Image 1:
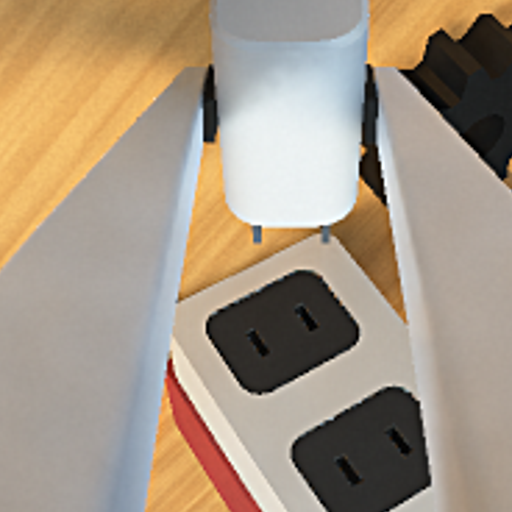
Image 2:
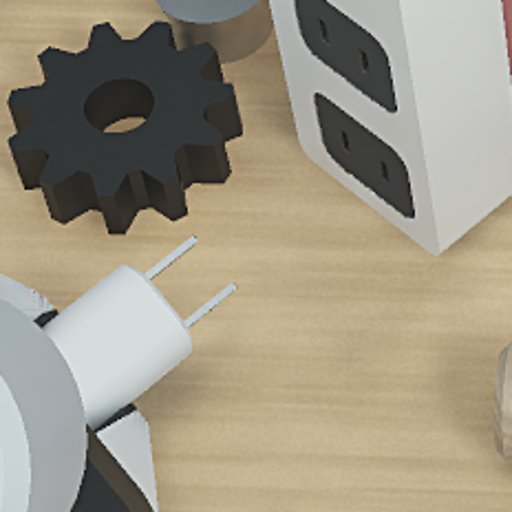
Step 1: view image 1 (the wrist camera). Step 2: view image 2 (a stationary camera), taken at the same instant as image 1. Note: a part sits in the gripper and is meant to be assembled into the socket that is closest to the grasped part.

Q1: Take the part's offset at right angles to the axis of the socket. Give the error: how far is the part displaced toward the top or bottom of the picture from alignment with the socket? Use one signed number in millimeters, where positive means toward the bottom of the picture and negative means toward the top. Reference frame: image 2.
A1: -2.1 mm
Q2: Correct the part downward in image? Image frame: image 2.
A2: Yes
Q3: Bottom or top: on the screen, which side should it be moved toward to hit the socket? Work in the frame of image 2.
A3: bottom
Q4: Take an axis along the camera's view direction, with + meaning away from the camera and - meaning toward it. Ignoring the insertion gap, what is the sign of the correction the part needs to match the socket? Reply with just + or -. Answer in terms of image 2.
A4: +
